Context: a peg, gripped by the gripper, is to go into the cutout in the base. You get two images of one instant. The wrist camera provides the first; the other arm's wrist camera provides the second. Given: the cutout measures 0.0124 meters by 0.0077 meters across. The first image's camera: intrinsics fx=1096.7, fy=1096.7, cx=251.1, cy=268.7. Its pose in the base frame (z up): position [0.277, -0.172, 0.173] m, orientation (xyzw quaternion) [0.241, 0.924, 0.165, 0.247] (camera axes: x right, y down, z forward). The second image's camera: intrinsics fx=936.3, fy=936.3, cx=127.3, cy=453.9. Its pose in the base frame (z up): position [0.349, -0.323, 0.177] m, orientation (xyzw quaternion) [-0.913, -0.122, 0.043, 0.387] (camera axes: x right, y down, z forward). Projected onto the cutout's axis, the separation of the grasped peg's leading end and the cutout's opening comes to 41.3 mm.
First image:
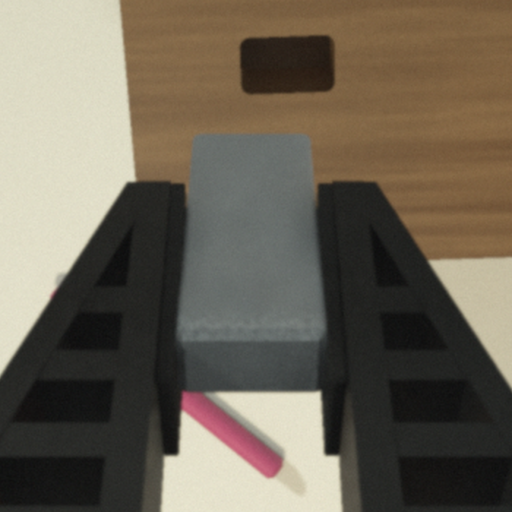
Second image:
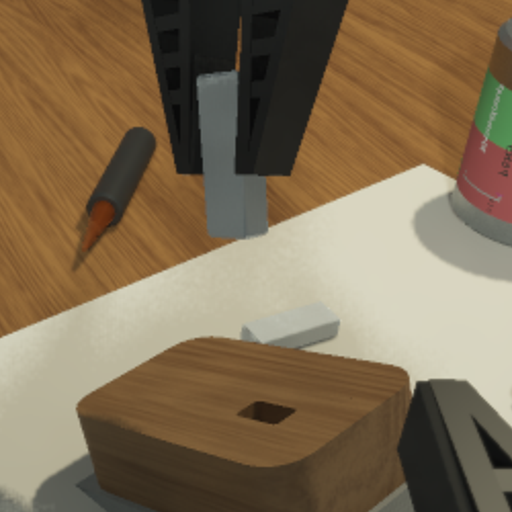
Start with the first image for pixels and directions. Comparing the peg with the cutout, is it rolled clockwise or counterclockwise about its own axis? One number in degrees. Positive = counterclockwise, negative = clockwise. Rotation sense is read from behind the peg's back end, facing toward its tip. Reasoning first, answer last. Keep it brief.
Across its tip, its midline runs from (200, 159) to (302, 159)
Matched to the cutout, that would run from (200, 161) to (302, 158)
So it's rolled about 2° clockwise
Answer: -2
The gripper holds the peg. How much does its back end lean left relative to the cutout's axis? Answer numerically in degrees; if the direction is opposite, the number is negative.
1
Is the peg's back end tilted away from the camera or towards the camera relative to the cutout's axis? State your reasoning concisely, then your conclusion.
If it were straight, the peg would be seen about 21° from end-on
It's seen about 31° from end-on
Its back end leans 31 - 21 = 10° away from the camera, so its tip points towards the camera
Answer: Away
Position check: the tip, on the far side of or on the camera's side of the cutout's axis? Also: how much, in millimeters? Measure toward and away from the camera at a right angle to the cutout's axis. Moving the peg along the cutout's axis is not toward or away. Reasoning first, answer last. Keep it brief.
The first image: tip at (251, 159), cutout at (287, 65)
The second image: tip at (237, 236), cutout at (265, 412)
Let g be the gap along the axis, d the offset away from the first image's camera, and s the offset to the right in the first image
s ≈ -4.7 mm
In the first image it looks 8.5 mm out along the axis: 0.28 g + 0.96 d + 0.06 s = 8.5
In the second image it looks 34.8 mm out along the axis: 0.9 g + 0.31 d + 0.31 s = 34.8
Solving: g = 41.3 mm, d = -2.9 mm
Answer: Camera's side, 2.9 mm
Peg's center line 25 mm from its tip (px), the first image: (251, 324)
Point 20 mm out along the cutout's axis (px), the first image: (293, 113)
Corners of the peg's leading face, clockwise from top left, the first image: (199, 136), (303, 136), (302, 182), (201, 182)
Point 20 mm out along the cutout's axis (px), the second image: (249, 328)
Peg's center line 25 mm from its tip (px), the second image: (229, 100)
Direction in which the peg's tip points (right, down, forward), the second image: [0.10, 0.93, 0.36]
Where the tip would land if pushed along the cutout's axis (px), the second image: (274, 421)
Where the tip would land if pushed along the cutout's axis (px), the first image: (250, 46)
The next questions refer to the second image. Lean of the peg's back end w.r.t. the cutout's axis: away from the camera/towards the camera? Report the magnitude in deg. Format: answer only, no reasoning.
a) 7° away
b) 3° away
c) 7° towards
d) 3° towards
a
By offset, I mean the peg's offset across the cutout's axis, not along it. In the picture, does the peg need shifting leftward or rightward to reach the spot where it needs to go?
It needs shifting leftward.
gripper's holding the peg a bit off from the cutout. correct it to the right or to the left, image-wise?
to the left
